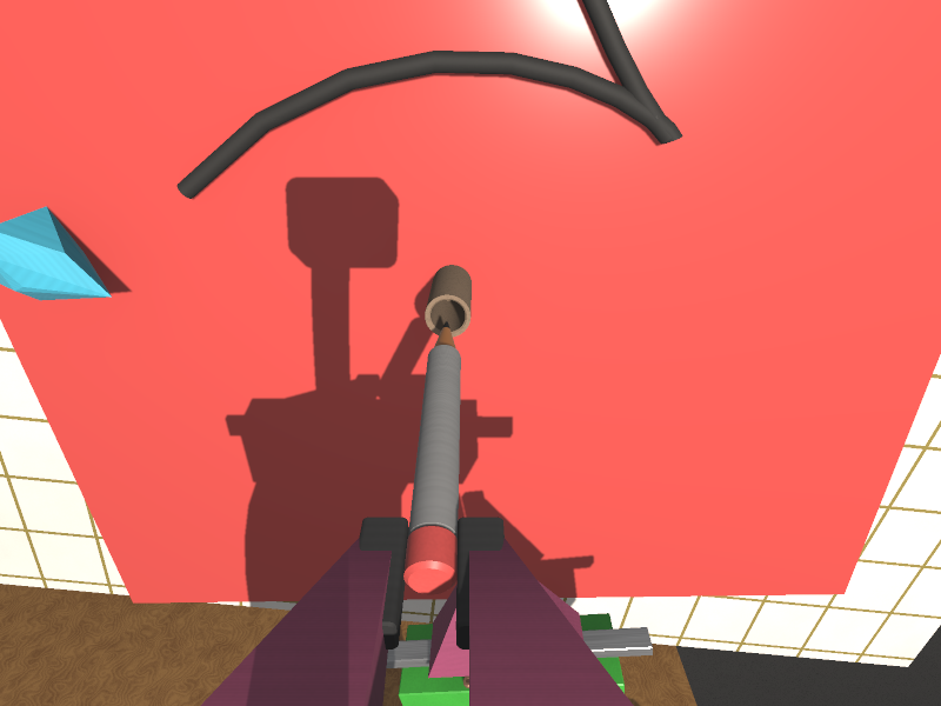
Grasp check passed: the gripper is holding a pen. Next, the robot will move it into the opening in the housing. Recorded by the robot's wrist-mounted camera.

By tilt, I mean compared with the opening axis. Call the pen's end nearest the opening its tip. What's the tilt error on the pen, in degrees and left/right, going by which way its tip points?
2° left
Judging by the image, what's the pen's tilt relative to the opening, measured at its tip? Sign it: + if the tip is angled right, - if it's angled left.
-2°
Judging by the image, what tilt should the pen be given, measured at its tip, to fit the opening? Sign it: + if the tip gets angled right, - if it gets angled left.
2°
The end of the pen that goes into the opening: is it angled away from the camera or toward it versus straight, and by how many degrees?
Toward the camera, 7°
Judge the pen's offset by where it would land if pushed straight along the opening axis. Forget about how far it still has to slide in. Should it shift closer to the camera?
Yes
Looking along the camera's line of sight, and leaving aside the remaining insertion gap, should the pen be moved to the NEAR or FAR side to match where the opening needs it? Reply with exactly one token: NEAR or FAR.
NEAR
